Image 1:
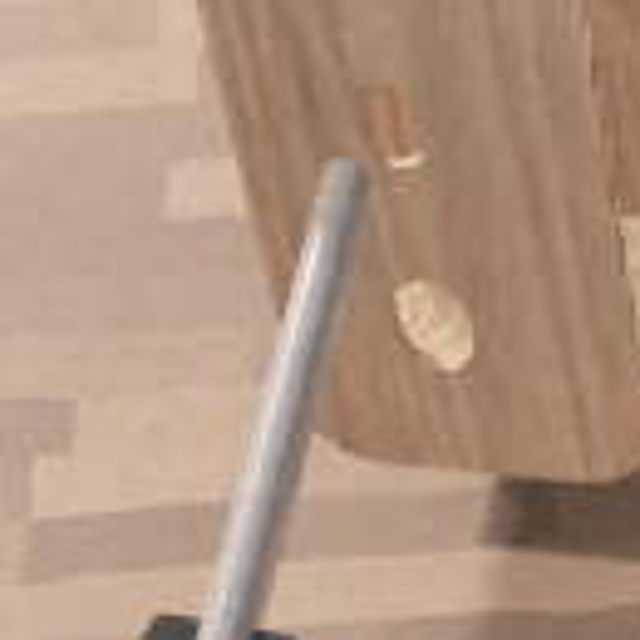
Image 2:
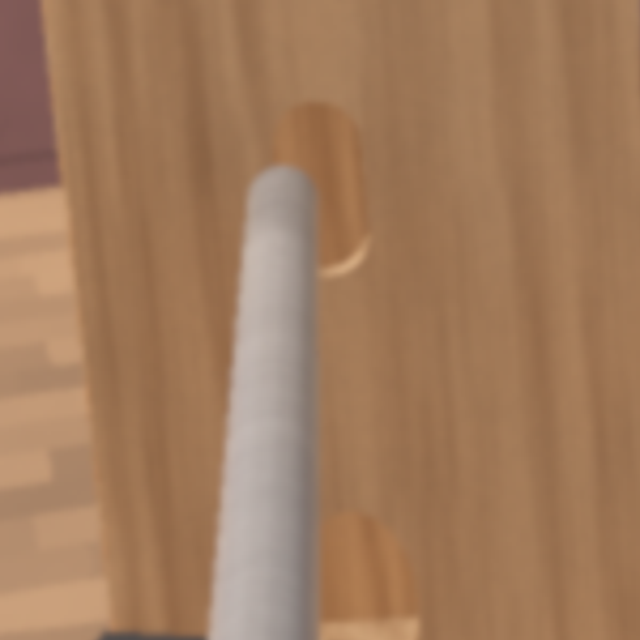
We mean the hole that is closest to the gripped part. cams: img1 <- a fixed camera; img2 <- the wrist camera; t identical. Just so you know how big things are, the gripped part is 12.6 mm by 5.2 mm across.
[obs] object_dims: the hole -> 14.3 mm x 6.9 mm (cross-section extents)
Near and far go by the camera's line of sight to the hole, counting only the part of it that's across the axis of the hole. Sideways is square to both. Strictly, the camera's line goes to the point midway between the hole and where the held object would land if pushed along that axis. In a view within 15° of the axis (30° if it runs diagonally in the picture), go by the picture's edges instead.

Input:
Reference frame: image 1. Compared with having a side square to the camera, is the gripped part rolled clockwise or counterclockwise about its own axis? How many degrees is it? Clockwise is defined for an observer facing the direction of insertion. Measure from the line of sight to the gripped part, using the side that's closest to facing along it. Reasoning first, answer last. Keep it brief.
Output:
Across its tip, its midline runs from (324, 193) to (368, 200)
Square to the camera, that would run from (324, 190) to (368, 203)
So it's rolled about 10° counterclockwise
Answer: 10 degrees counterclockwise
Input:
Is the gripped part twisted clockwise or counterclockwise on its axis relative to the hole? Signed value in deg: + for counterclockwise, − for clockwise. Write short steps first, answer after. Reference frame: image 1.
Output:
Across its tip, its midline runs from (324, 193) to (368, 200)
Matched to the hole, that would run from (324, 195) to (368, 198)
So it's rolled about 9° clockwise
Answer: -9
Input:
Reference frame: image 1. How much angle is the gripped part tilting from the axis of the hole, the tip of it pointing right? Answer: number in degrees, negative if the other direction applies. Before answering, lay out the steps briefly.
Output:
Tip at (346, 196)
50 mm back along its center line: (259, 521)
If it were straight, that would be at (249, 526)
The difference has a component of 8.3 px right
At about 9.19 px/mm, that's 8.3 / 9.19 = 0.9 mm
Its rear end leans asin(0.9 / 50) = 1° that way, so its tip points left
Answer: -1
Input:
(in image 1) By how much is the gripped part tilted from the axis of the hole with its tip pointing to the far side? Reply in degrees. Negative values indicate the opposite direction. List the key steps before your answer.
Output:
If it were straight, the gripped part would be seen about 50° from end-on
It's seen about 48° from end-on
Its rear end leans 50 - 48 = 2° to the near side, so its tip points to the far side
Answer: +2
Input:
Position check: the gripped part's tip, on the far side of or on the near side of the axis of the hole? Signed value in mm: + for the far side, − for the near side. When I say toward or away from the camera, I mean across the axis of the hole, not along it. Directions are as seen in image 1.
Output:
+1.5
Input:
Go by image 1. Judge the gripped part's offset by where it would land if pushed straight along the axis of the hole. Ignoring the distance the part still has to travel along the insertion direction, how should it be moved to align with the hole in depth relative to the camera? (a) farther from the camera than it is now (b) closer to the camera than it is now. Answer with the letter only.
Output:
b
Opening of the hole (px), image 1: (389, 125)
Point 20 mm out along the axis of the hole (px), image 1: (353, 250)
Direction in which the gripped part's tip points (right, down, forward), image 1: [0.08, -0.82, 0.56]
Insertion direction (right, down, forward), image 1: [0.11, -0.83, 0.54]
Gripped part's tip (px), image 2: (280, 248)
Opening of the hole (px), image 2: (320, 189)
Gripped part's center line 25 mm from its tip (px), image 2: (274, 372)
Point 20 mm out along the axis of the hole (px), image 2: (314, 279)
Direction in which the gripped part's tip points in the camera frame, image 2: [-0.01, -0.19, 0.98]
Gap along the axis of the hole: 11.2 mm
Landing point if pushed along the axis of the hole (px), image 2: (285, 199)
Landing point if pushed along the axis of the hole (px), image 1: (367, 127)
